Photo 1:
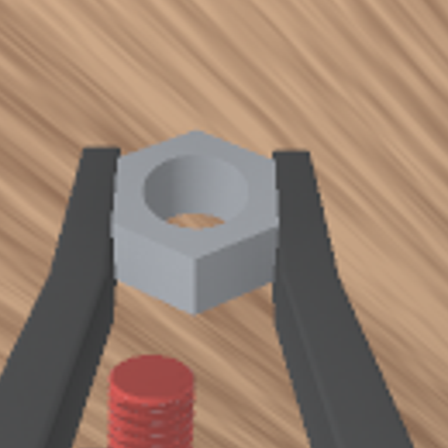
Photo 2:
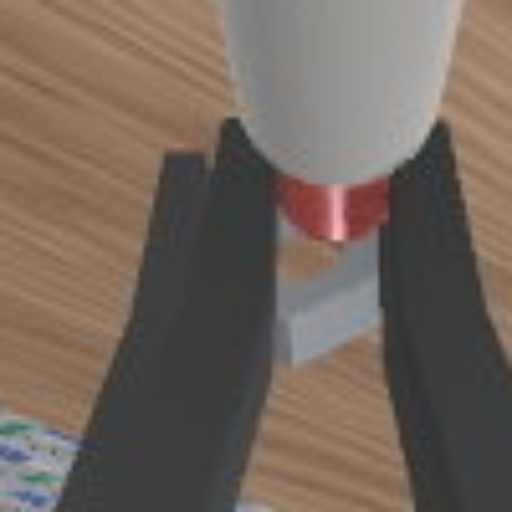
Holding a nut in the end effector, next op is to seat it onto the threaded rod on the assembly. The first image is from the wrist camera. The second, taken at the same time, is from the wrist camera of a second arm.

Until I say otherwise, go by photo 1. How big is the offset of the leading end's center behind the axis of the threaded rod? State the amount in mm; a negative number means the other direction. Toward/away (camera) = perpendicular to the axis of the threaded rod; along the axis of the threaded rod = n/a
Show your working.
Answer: Photo 1: leading end at [194, 248], threaded rod at [152, 376]
Photo 2: leading end at [291, 233], threaded rod at [336, 186]
Let g be the gap along the axis, d the offset away from photo 1's camera, and s the offset to the right in photo 1
s ≈ 4.9 mm
In photo 1 it looks 16.0 mm out along the axis: 0.84 g + 0.54 d - 0.01 s = 16.0
In photo 2 it looks 5.1 mm out along the axis: 0.25 g - 0.97 d + 0.01 s = 5.1
Solving: g = 19.3 mm, d = -0.2 mm
=> -0.2

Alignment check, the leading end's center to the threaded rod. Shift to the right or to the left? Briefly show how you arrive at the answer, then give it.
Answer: Leading end at [194, 248], threaded rod at [152, 376]
Gap along the axis ≈ 19.2 mm
Pushed straight on, it lands at [188, 378]
Its miss has a component of 36.5 px to the right
Scale that way ≈ 7.48 px/mm
Offset = 36.5 / 7.48 = 4.9 mm
=> left

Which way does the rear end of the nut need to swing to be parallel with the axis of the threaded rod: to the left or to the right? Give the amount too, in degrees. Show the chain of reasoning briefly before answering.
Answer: Leading end at [194, 248]
10 mm back along its center line: [195, 191]
If it were straight, that would be at [198, 174]
The difference has a component of 2.5 px to the left
At about 8.3 px/mm, that's 2.5 / 8.3 = 0.3 mm
Its rear end leans asin(0.3 / 10) = 2° that way, so its leading end points to the right
=> 2° right

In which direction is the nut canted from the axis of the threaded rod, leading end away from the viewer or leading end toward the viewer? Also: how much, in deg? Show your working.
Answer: If it were straight, the nut would be seen about 65° from end-on
It's seen about 43° from end-on
Its rear end leans 65 - 43 = 22° toward the viewer, so its leading end points away from the viewer
=> 22° away
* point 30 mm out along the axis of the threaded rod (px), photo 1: [158, 166]
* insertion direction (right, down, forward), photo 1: [-0.05, 0.91, 0.42]
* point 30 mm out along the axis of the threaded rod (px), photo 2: [335, 250]
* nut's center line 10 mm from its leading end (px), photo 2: [295, 282]
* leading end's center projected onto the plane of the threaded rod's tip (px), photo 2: [286, 189]

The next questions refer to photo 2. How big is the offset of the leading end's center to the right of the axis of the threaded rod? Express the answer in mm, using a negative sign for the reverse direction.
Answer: -4.9

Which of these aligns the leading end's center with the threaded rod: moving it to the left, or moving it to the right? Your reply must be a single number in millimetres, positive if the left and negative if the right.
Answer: -4.9
